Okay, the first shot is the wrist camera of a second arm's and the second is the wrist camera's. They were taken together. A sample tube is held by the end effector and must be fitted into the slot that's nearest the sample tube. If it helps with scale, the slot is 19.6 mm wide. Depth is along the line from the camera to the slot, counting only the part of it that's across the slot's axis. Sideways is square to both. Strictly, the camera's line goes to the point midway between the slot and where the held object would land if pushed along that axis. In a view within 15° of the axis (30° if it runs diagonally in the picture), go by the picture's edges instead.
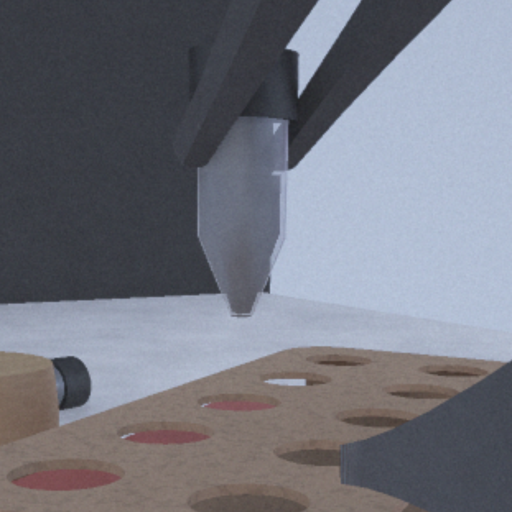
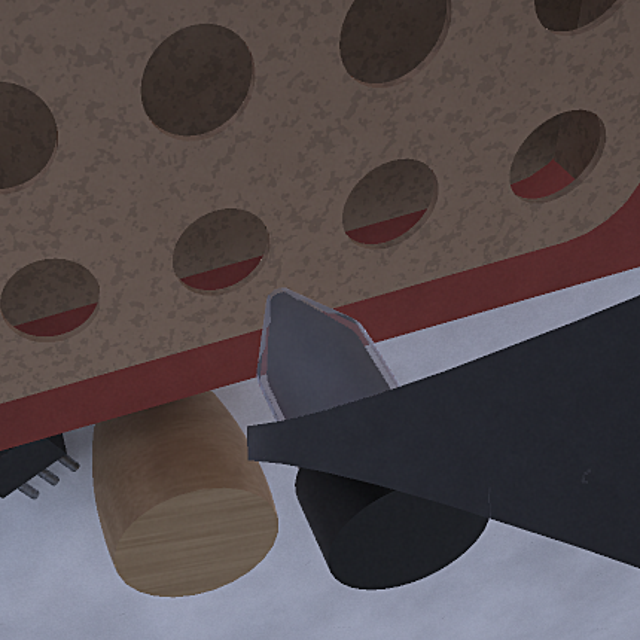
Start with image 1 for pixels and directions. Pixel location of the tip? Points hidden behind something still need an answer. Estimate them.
[241, 315]
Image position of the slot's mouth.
[239, 401]
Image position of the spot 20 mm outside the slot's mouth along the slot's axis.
[240, 315]
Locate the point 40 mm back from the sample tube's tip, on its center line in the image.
[243, 125]
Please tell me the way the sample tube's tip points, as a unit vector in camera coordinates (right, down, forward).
[-0.03, 0.96, 0.27]
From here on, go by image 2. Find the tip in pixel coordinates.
[279, 298]
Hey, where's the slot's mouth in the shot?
[221, 253]
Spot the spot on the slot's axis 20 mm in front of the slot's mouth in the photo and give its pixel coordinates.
[252, 315]
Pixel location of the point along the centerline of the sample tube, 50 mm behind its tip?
[395, 512]
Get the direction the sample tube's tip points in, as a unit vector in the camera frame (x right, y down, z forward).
[-0.22, -0.70, 0.68]
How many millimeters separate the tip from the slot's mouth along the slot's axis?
20.6 mm
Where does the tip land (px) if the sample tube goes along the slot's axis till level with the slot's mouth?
[244, 235]
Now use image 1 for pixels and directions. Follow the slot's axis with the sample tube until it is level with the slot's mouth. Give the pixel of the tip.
[240, 406]
